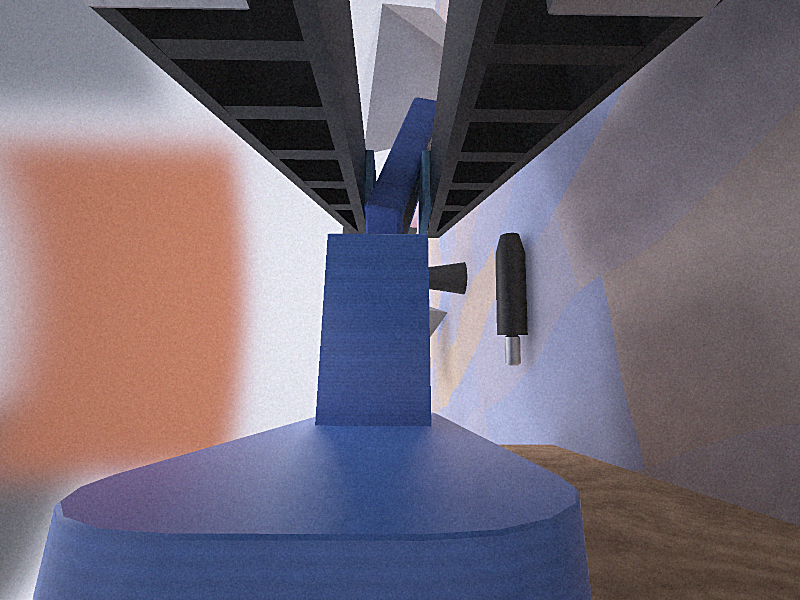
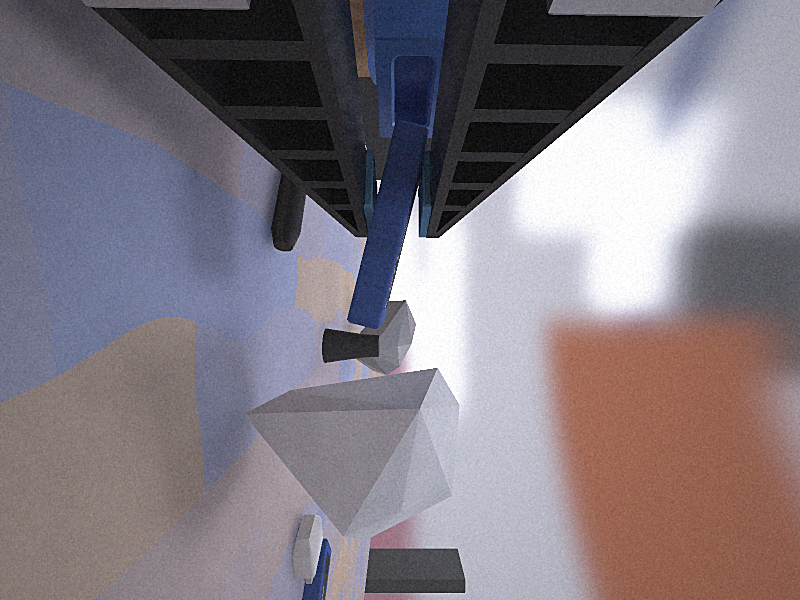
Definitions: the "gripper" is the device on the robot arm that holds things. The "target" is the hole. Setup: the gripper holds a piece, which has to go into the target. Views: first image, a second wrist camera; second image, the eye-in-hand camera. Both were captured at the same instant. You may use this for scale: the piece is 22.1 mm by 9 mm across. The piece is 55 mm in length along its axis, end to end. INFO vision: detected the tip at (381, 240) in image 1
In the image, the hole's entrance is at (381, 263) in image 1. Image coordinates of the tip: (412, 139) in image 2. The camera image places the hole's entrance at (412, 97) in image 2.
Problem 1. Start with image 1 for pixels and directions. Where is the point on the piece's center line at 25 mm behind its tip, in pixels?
(403, 182)

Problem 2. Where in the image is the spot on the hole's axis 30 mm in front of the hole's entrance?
(383, 156)

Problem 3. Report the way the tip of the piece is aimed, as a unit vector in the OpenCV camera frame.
[-0.24, 0.80, -0.55]

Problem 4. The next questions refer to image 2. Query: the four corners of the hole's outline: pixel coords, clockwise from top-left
(393, 57), (434, 58), (426, 128), (394, 127)

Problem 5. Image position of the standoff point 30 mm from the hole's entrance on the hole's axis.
(412, 191)

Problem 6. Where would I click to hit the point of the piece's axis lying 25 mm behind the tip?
(391, 223)

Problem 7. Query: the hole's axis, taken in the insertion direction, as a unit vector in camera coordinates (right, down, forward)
[0.01, -0.97, 0.26]

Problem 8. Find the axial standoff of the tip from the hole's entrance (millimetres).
8.8 mm

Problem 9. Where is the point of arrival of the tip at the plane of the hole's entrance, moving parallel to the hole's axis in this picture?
(412, 114)

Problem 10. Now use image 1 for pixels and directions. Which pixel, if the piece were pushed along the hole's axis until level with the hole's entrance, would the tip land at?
(381, 271)

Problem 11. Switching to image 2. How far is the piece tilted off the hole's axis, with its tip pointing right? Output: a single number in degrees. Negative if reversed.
15

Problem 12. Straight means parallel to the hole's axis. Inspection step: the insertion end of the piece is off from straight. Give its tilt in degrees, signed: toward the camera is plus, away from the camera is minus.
18°

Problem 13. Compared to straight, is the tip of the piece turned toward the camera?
Yes

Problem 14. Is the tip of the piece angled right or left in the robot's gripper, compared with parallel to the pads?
right

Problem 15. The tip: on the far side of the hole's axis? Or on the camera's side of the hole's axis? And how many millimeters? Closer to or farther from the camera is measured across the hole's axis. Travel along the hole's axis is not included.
far side, 6.2 mm

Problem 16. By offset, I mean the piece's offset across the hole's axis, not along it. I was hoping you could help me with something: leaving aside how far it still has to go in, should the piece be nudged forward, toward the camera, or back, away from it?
forward

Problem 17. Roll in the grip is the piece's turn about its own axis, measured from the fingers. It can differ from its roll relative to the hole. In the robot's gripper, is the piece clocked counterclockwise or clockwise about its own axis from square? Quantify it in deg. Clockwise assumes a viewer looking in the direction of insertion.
counterclockwise, 2 degrees

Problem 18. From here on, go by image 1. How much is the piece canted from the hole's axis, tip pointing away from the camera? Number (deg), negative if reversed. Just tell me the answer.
-18
